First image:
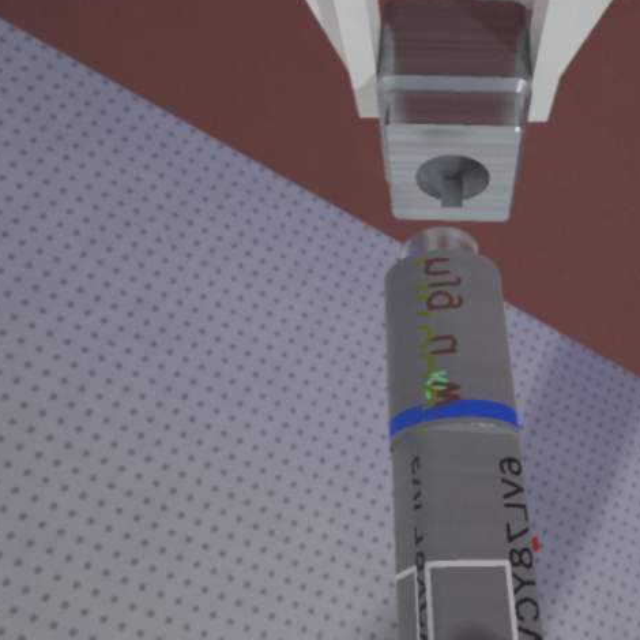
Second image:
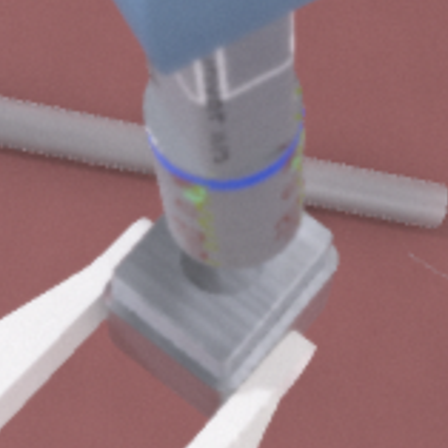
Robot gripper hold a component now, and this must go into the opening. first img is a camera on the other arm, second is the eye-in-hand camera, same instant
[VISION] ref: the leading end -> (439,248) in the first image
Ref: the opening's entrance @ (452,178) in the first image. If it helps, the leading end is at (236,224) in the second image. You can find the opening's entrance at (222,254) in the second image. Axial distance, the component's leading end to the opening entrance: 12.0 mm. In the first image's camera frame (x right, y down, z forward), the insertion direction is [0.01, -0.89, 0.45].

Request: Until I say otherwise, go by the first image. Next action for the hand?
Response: Tilt the component's rear end 5 deg left, pivoting on its leading end. Twist it 22 deg counterclockwise, as seen from its rear end. Move the component 1.7 mm right. Then slide it straight in.
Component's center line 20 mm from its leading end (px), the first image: (450,380)
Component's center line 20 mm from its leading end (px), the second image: (227,144)
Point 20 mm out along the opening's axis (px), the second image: (227,187)
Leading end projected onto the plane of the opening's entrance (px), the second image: (233,262)
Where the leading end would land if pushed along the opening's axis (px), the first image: (441,178)

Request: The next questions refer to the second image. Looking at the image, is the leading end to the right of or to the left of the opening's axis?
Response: Right

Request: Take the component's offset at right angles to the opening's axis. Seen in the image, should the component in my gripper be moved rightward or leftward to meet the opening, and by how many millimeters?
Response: Leftward, 1.4 mm
